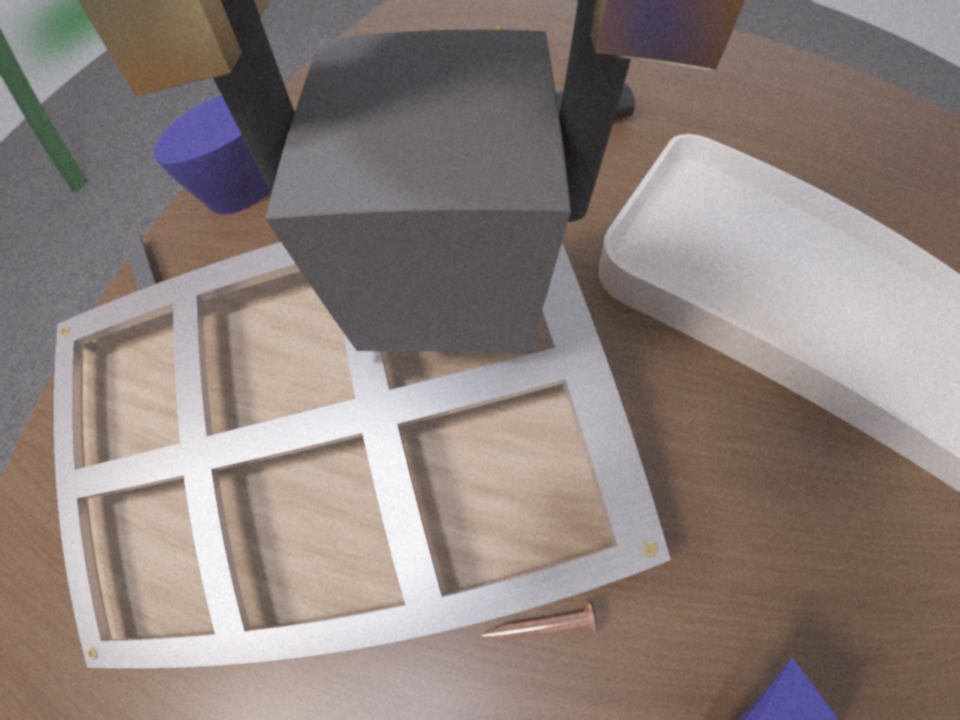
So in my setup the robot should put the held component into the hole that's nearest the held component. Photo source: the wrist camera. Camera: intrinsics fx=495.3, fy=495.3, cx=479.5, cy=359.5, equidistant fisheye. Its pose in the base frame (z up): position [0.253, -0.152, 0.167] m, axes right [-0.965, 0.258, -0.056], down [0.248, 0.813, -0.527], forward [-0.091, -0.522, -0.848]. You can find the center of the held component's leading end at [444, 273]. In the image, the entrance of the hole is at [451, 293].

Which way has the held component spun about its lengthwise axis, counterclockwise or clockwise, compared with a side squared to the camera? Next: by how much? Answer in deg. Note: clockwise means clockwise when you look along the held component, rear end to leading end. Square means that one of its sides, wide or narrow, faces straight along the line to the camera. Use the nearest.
8.7 deg clockwise

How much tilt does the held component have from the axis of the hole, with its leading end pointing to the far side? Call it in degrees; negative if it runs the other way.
0.4

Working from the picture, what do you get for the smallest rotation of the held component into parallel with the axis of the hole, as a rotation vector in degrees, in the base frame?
[0, -1, 0]

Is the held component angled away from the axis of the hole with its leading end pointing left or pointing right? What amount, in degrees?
0.5 deg right

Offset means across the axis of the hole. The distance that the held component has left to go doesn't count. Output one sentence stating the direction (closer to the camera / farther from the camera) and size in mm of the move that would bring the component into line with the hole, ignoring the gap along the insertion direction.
Move it 1.0 mm closer to the camera.

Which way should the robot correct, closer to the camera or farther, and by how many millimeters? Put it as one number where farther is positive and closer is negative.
-1.0 mm

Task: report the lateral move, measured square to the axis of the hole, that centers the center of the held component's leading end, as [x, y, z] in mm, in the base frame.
[-1.4, 1.2, -0.3]

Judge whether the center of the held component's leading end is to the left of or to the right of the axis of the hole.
left

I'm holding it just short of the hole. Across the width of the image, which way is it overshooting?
To the left.

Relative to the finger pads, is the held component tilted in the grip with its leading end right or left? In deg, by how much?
0.0 deg

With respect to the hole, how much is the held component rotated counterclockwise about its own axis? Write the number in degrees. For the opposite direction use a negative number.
-15.3

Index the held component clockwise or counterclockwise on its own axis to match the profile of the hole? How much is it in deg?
15.3 deg counterclockwise

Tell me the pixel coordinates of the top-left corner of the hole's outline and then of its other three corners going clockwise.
[359, 246], [506, 211], [555, 347], [388, 390]

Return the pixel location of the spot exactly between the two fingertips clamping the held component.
[433, 201]

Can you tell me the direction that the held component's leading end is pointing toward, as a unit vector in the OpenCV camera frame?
[0.00, 0.31, 0.95]

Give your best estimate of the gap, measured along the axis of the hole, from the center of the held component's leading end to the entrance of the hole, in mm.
11.8

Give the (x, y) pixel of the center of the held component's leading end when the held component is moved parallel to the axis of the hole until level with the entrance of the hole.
[446, 290]

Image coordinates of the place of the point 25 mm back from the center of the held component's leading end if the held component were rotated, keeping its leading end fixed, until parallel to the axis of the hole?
[439, 228]

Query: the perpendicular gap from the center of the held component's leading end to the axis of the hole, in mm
1.9
